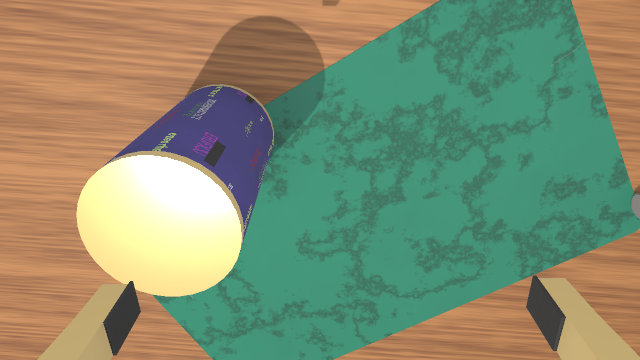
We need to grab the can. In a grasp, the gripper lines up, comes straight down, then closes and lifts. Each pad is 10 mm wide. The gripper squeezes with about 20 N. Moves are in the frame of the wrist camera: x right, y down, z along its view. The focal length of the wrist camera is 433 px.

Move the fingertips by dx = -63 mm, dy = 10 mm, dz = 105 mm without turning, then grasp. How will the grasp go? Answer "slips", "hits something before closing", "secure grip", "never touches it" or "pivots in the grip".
slips

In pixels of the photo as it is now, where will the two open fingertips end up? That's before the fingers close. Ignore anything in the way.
(98, 258) and (294, 255)

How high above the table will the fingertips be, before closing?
96 mm
